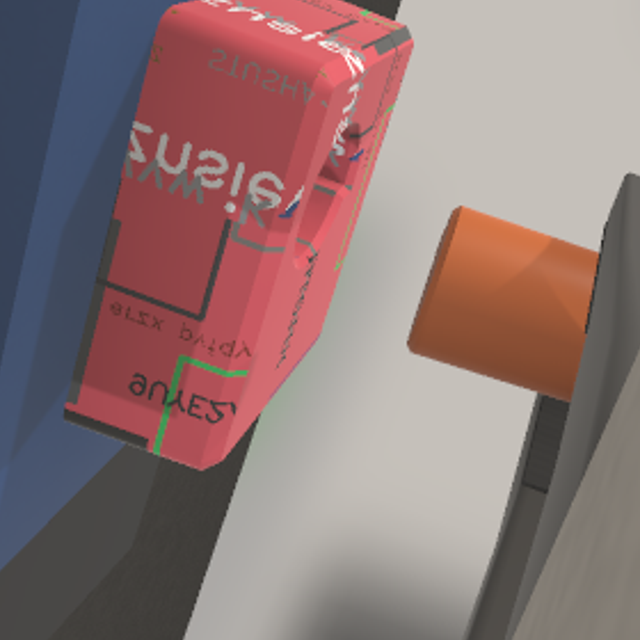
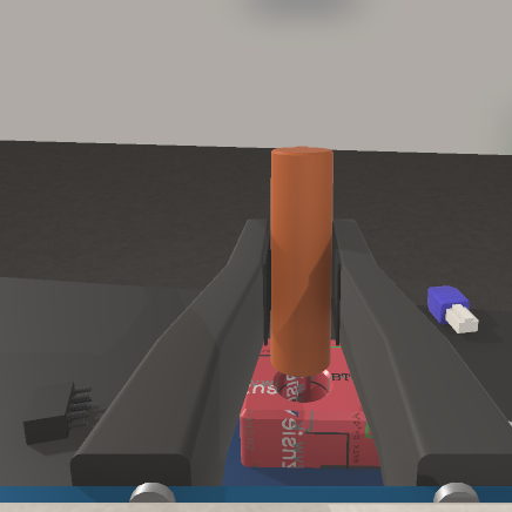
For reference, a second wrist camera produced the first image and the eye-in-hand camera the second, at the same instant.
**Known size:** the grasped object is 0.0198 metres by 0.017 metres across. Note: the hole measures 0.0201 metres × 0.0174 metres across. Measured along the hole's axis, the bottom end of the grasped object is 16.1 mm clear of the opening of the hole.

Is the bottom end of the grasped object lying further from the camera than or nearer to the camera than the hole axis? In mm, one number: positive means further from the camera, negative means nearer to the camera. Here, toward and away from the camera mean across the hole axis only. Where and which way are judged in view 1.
-12.3
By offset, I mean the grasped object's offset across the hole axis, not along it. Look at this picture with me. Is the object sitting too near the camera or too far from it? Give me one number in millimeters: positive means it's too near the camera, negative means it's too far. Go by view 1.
+12.3 mm
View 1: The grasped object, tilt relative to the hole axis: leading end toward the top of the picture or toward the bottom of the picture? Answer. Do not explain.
Down
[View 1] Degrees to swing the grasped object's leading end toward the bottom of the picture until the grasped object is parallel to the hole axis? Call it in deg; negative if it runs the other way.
-2
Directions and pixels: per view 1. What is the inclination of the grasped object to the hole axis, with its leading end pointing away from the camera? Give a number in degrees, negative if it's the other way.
-6
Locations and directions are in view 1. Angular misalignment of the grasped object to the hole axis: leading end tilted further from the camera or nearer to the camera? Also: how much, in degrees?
Nearer, 6 deg
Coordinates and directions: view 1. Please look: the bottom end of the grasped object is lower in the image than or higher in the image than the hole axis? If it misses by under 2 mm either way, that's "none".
Lower
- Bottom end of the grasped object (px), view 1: (430, 276)
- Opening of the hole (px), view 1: (328, 195)
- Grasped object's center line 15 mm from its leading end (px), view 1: (557, 318)
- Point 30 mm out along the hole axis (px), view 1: (557, 282)
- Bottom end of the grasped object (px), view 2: (300, 362)
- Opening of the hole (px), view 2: (303, 381)
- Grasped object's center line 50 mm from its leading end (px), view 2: (302, 189)
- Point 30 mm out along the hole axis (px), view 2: (303, 295)
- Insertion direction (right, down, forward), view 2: [0.00, 0.97, 0.23]
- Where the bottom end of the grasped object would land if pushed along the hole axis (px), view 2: (300, 410)
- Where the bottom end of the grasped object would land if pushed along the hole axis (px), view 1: (292, 224)
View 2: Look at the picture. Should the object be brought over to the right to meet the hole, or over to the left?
right
